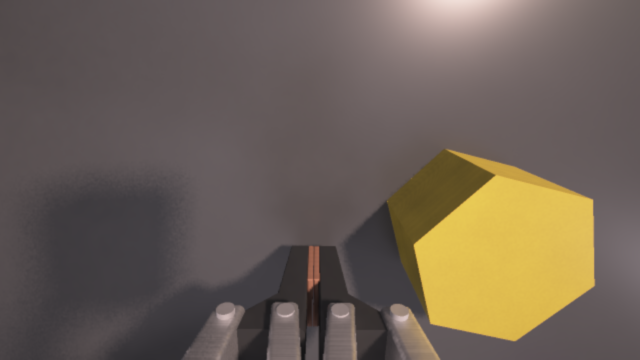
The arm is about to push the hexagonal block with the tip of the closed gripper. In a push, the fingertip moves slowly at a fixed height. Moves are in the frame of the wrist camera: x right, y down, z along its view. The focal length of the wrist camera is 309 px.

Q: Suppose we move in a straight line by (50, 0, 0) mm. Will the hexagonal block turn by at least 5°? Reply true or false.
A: true

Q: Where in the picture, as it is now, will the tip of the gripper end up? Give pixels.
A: (443, 265)

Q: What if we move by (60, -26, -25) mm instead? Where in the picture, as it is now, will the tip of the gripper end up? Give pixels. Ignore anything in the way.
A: (510, 204)
